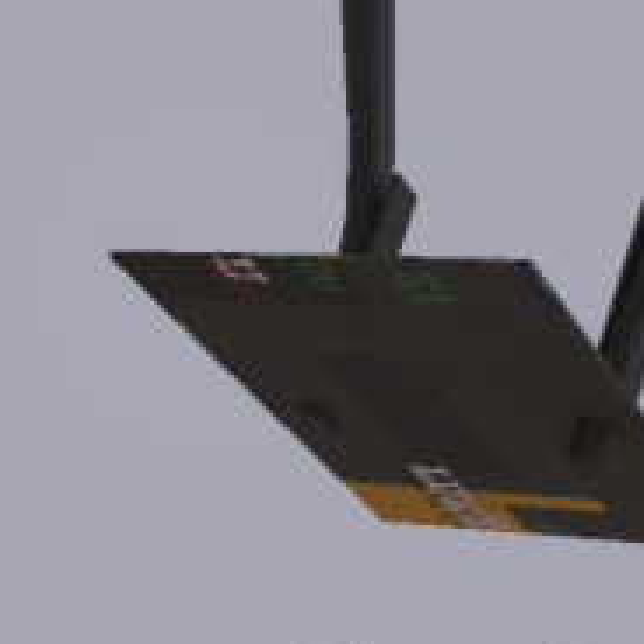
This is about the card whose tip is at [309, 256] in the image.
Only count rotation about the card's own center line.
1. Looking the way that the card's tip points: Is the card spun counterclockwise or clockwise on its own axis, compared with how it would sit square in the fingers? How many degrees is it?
Clockwise, 6 degrees
